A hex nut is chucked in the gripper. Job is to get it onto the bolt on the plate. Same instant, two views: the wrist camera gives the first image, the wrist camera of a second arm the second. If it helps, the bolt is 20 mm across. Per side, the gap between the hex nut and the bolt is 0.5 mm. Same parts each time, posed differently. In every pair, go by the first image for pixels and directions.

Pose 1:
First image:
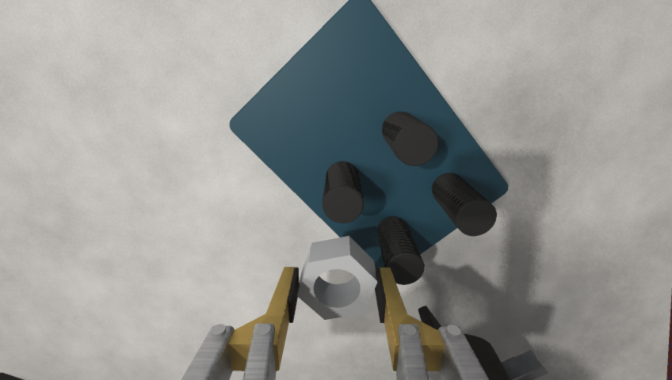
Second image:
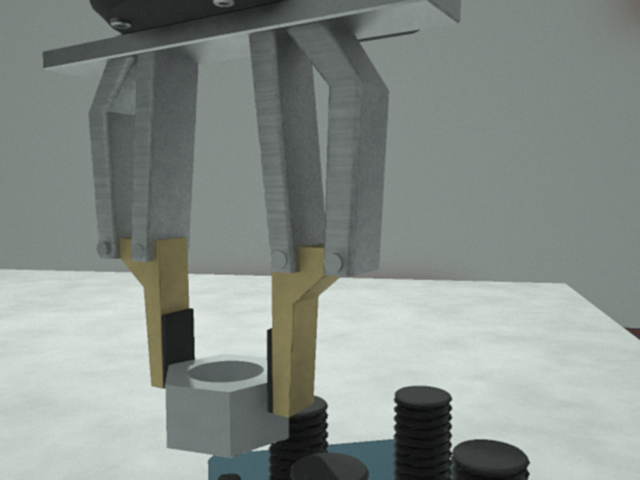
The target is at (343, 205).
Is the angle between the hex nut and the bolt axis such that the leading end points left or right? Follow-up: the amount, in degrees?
0 deg
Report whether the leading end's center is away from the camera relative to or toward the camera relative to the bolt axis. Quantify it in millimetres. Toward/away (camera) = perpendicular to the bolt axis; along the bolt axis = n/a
away, 32.5 mm
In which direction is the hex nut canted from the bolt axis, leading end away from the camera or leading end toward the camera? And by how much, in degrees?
0 deg

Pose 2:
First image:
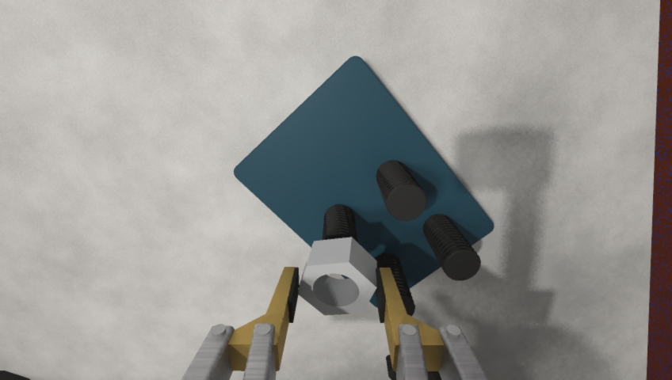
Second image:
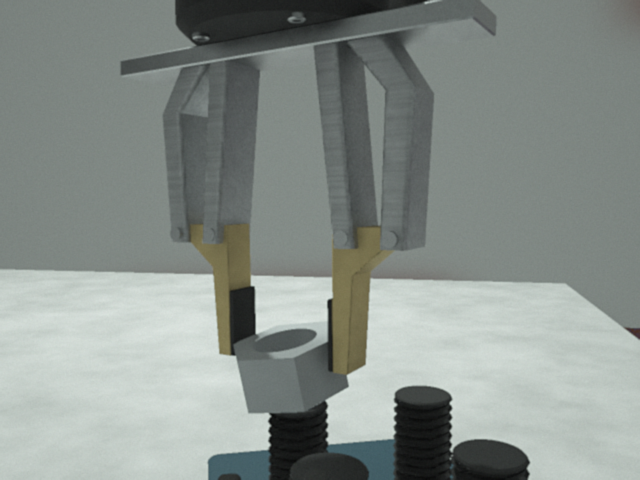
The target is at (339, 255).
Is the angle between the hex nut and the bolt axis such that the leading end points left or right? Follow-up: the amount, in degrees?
right, 7 deg
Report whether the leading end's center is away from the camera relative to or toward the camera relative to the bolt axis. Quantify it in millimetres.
away, 1.8 mm
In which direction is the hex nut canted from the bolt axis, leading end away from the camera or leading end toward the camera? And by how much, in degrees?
toward, 9 deg

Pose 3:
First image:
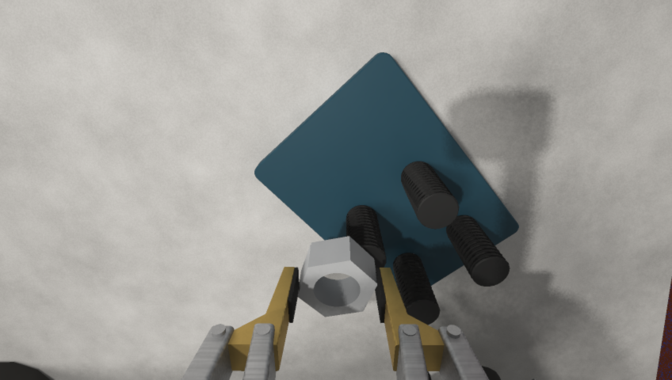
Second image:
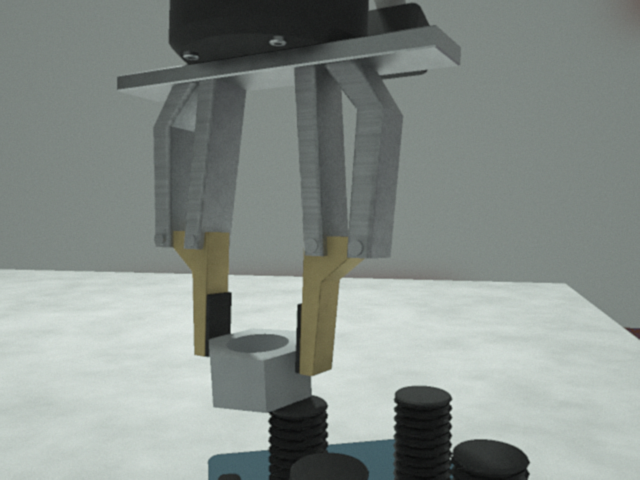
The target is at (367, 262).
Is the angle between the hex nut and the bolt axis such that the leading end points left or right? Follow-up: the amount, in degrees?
0 deg
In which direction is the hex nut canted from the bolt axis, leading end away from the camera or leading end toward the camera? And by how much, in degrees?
toward, 4 deg

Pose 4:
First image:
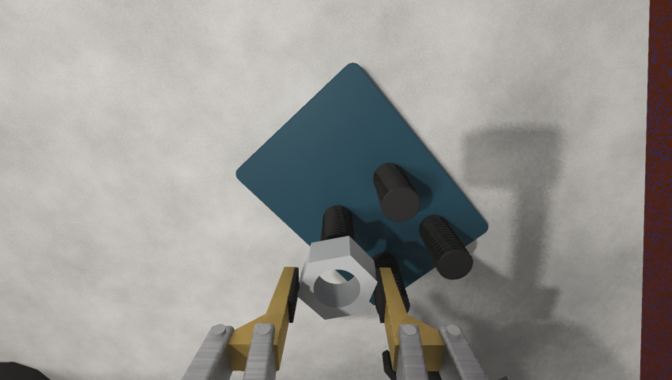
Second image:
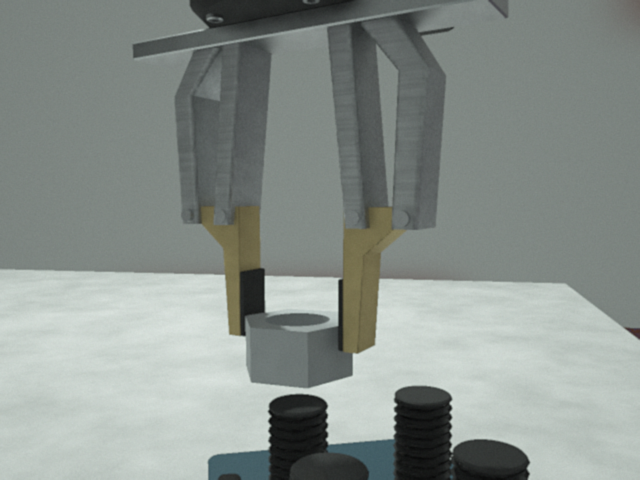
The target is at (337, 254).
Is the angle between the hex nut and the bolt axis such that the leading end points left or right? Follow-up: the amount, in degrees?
0 deg
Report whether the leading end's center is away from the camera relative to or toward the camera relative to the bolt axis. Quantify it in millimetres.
0.0 mm
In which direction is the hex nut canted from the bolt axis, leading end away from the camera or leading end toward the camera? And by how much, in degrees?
0 deg

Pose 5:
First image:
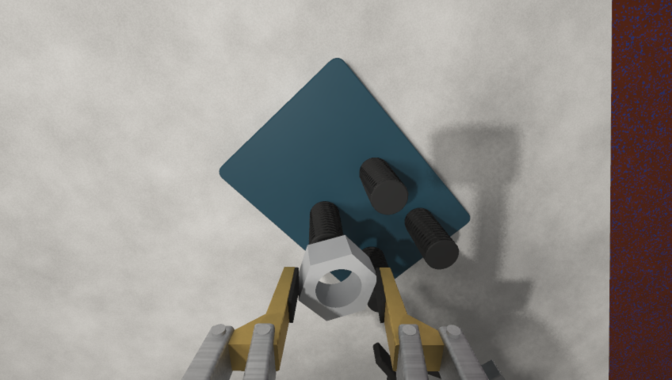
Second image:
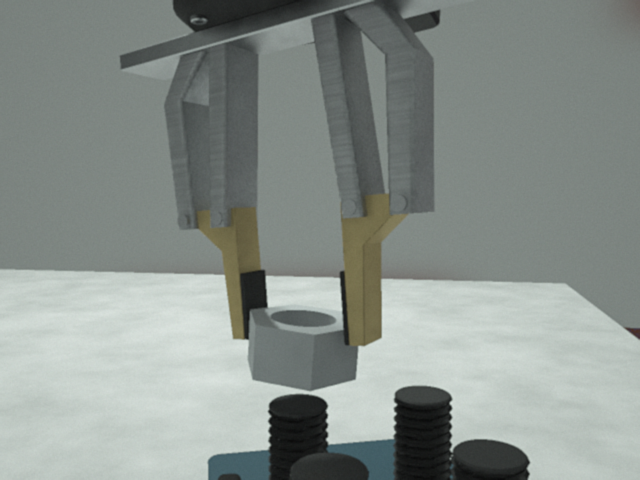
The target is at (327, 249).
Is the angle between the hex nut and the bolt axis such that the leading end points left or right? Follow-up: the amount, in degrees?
left, 5 deg
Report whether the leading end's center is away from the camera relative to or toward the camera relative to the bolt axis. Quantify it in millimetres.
away, 2.6 mm
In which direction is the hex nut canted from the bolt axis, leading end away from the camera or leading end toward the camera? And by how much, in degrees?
0 deg
